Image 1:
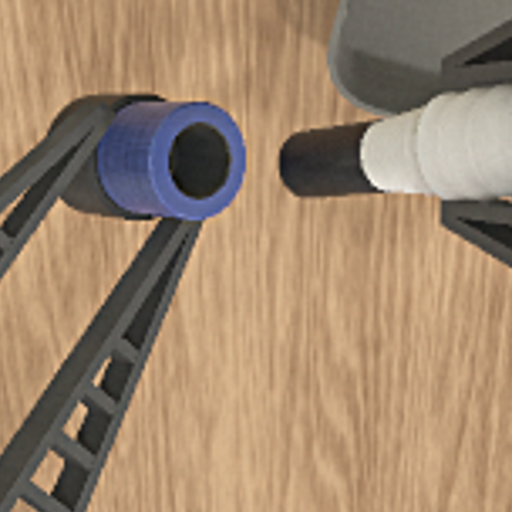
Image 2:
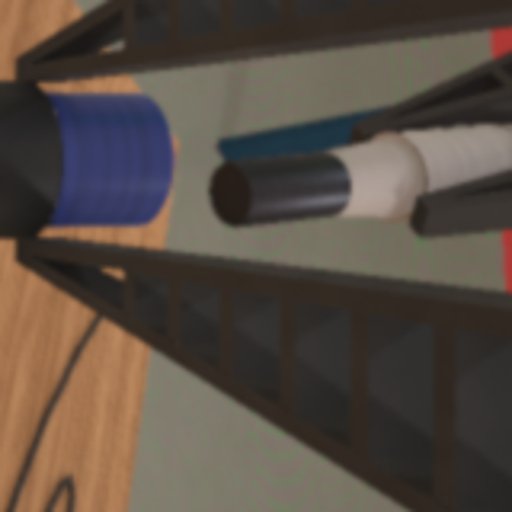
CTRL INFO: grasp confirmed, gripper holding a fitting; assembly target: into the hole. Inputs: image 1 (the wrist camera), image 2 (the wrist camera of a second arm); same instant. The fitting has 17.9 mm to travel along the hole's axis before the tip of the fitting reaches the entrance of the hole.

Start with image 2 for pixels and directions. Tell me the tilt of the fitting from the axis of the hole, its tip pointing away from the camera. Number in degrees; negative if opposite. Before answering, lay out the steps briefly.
Tip at (229, 194)
50 mm back along its center line: (472, 169)
If it were straight, that would be at (492, 191)
The difference has a component of 18.9 px away from the camera
At about 4.85 px/mm, that's 18.9 / 4.85 = 3.9 mm
Its back end leans asin(3.9 / 50) = 4° that way, so its tip points towards the camera
Final answer: -4
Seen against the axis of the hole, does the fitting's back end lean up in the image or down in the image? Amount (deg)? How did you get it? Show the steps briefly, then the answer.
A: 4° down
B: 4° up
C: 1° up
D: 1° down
Tip at (229, 194)
50 mm back along its center line: (472, 169)
If it were straight, that would be at (492, 191)
The difference has a component of 22.9 px up in the image
At about 6.01 px/mm, that's 22.9 / 6.01 = 3.8 mm
Its back end leans asin(3.8 / 50) = 4° that way, so its tip points down in the image
Final answer: B
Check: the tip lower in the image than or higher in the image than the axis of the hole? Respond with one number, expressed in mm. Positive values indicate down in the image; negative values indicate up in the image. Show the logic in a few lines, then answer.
Tip at (229, 194), hole at (139, 160)
Gap along the axis ≈ 17.9 mm
Pushed straight in, it lands at (124, 195)
Its miss has a component of 35.6 px down in the image
Scale that way ≈ 6.86 px/mm
Offset = 35.6 / 6.86 = 5.2 mm
Final answer: 5.2
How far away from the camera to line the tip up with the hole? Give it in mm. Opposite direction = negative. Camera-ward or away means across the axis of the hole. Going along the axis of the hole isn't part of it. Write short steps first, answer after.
Image 2: tip at (229, 194), hole at (139, 160)
Image 1: tip at (303, 165), hole at (200, 160)
Let g be the gap along the axis, d the offset away from image 2's camera, and s the offset downward in image 2
s ≈ 5.2 mm
In image 2 it looks 13.3 mm out along the axis: 0.87 g - 0.5 d + 0.01 s = 13.3
In image 1 it looks 15.8 mm out along the axis: 0.56 g + 0.51 d + 0.65 s = 15.8
Solving: g = 17.9 mm, d = 4.7 mm
Final answer: -4.7
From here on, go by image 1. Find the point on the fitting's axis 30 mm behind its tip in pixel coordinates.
(444, 149)
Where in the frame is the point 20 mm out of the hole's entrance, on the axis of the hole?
(276, 165)
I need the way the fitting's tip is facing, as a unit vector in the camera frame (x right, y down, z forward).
[-0.60, 0.09, 0.79]
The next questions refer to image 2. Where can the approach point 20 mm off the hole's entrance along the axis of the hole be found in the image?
(259, 160)
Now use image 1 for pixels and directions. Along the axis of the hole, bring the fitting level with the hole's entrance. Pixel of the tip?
(235, 160)
